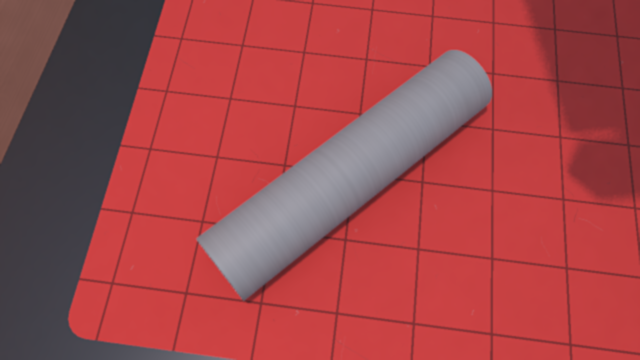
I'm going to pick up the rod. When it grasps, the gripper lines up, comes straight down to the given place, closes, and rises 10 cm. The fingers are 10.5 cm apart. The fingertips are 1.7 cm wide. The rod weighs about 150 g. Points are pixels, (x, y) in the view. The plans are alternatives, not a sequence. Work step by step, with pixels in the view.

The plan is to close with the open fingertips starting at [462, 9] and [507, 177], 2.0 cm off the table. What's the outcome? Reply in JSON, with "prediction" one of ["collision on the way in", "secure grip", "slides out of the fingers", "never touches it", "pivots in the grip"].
Way in: clear.
The fingers overlap it by 1.6 cm from their tips.
They meet a corner or a slope.
That's too steep for friction to hold.
Answer: {"prediction": "slides out of the fingers"}

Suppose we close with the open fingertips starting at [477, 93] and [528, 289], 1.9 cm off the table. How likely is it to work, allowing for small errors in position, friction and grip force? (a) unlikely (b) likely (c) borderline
Way in: a finger hits the rod at [469, 73].
Answer: a

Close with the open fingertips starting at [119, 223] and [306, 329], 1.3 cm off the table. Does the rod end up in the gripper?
Way in: clear.
The fingers overlap it by 2.3 cm from their tips.
They meet a corner or a slope.
That's too steep for friction to hold.
Answer: No

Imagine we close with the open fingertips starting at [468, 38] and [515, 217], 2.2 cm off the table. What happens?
Way in: clear.
The fingers overlap it by 1.5 cm from their tips.
They only catch its edge, so the first finger pushes it aside.
Answer: A finger catches its edge, and pushes it aside.

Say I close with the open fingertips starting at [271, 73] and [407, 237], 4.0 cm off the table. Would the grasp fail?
Way in: clear.
Between the pads: nothing. They close 0.3 cm short of it.
Answer: Yes
